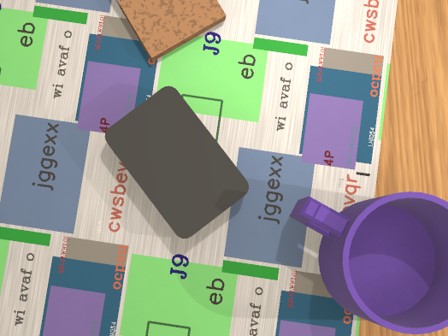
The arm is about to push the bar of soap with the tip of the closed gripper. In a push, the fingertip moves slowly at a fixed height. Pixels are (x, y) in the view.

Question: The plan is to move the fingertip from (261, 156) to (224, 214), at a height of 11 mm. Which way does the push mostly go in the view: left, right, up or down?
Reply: down

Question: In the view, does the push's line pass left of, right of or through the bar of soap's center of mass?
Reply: Right of it

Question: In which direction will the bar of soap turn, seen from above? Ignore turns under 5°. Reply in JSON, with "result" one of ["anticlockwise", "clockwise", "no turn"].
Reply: {"result": "clockwise"}
